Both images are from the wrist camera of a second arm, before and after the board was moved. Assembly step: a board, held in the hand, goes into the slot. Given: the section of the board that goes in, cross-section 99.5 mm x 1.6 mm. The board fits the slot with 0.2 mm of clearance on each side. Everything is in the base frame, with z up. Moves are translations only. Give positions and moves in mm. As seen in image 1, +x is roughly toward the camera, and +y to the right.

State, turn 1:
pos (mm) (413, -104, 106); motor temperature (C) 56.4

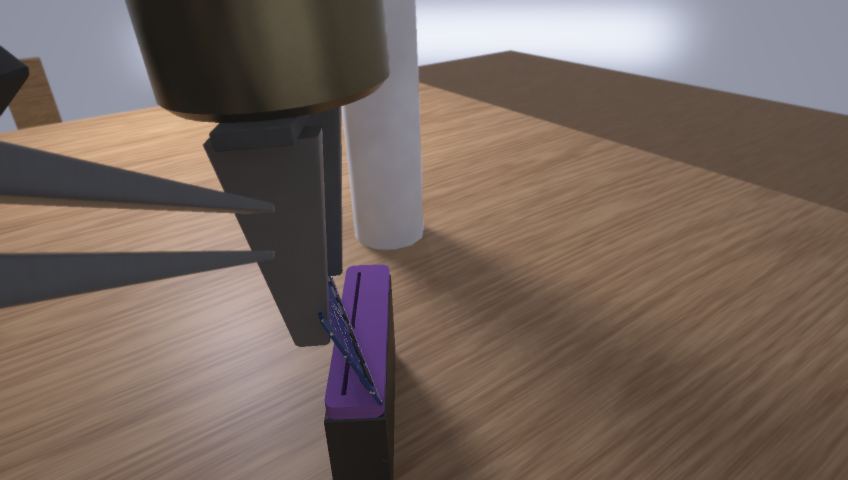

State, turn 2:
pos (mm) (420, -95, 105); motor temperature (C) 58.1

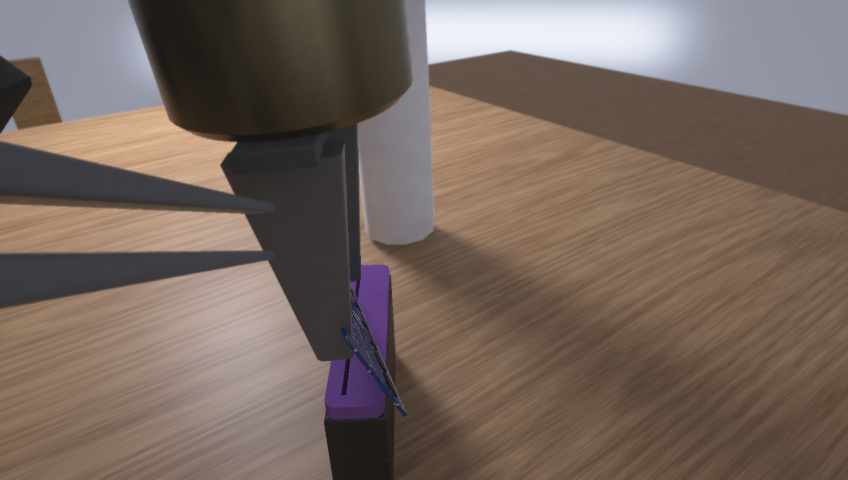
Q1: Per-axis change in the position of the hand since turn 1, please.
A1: (7, 9, -1)
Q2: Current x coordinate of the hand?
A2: 420 mm
